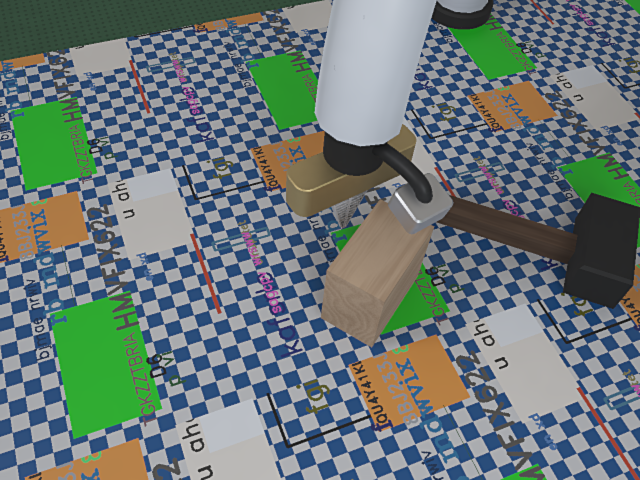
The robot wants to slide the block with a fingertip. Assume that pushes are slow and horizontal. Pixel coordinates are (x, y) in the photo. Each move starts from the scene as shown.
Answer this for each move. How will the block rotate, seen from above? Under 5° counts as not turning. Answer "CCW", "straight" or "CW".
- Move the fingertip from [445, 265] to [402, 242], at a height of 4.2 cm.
CCW
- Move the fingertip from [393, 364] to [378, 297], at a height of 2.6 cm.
CW
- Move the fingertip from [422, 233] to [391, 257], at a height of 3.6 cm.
straight
